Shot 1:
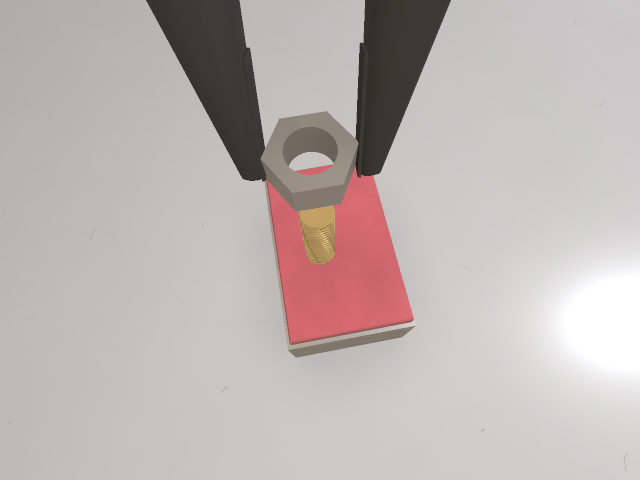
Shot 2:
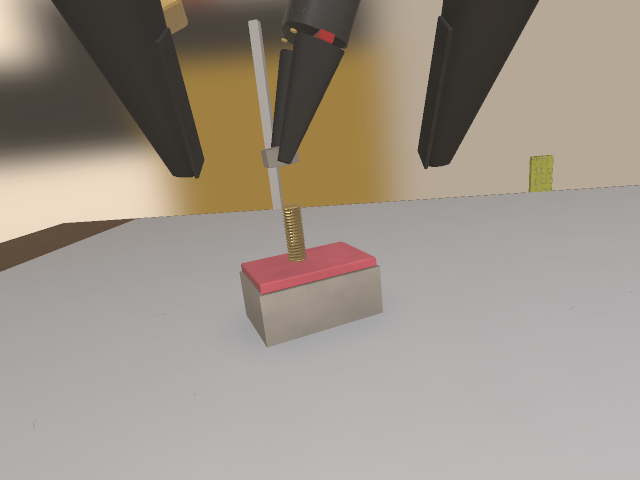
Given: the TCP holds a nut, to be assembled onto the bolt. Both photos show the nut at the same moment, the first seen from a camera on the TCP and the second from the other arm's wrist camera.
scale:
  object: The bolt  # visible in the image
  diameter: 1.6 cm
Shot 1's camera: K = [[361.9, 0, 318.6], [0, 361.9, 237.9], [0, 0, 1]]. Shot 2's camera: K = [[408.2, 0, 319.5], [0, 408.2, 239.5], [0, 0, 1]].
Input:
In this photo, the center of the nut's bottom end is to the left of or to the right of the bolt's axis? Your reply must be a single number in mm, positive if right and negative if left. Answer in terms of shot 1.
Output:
-0.4
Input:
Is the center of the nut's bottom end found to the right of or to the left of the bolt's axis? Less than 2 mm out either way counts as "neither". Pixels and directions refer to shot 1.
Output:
neither
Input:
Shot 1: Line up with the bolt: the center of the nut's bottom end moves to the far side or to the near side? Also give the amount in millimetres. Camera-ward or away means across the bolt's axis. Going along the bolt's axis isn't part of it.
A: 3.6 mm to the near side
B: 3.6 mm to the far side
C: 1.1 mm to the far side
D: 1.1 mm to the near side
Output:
B
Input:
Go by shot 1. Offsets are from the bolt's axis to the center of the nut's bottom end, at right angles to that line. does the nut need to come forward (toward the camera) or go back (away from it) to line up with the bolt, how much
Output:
back, 3.6 mm
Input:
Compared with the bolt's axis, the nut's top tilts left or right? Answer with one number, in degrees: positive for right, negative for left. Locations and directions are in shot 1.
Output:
+1
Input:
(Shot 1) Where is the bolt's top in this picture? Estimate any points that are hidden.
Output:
(316, 211)
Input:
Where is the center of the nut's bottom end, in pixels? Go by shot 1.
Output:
(311, 173)
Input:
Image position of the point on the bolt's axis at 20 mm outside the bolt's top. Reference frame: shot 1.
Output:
(314, 186)
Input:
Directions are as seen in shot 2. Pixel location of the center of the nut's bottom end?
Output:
(281, 164)
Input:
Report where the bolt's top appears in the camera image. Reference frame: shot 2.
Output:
(291, 205)
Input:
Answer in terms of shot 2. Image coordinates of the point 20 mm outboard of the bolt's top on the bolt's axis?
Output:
(288, 181)
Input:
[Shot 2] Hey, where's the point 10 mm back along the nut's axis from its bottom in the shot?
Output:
(279, 152)
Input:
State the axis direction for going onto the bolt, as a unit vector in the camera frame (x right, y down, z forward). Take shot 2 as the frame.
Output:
[0.10, 0.96, 0.27]
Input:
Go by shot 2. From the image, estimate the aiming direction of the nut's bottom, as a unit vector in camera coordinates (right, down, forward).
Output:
[0.16, 0.94, 0.30]
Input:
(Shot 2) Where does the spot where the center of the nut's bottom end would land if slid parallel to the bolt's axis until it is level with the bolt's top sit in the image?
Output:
(286, 206)
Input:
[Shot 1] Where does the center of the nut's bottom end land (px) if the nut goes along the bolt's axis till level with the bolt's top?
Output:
(316, 219)
